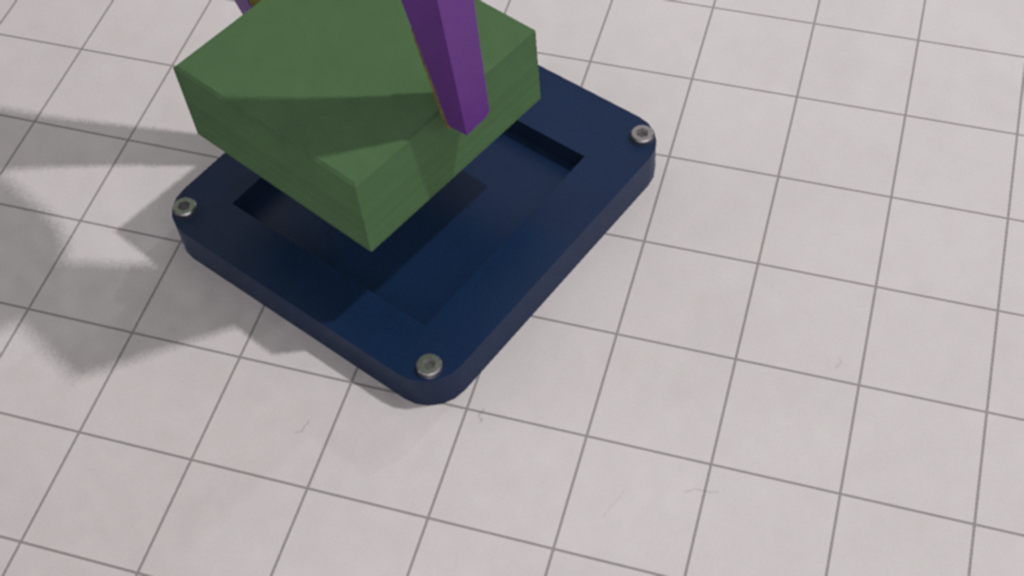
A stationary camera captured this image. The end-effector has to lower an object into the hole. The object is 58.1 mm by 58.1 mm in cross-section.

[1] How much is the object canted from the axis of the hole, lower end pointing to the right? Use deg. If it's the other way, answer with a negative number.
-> 1

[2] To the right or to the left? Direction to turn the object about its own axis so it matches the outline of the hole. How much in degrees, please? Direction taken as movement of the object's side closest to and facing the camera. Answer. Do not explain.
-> Right, 3°

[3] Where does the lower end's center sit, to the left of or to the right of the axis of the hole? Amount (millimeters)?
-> Left, 6.6 mm

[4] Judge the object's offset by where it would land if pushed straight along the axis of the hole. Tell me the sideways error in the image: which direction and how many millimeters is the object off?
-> Left, 6.6 mm

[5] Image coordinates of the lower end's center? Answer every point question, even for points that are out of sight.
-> (369, 118)

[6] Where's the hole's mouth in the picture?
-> (409, 179)

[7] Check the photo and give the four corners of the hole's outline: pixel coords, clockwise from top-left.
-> (231, 203), (395, 54), (584, 156), (425, 325)

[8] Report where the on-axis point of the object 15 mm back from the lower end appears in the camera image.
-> (359, 73)

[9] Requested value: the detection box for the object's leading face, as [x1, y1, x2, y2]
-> [202, 3, 536, 250]

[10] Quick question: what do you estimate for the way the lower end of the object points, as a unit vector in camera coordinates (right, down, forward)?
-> [0.07, 0.58, 0.81]

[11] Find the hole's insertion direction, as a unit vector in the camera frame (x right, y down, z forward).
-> [0.05, 0.57, 0.82]

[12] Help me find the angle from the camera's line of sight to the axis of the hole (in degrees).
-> 41°

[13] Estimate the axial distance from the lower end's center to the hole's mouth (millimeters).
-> 23.5 mm

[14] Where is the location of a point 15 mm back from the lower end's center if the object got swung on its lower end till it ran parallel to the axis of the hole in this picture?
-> (360, 73)

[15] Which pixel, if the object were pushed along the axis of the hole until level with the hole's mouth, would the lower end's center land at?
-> (382, 181)

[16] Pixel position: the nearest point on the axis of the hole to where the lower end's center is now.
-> (397, 116)
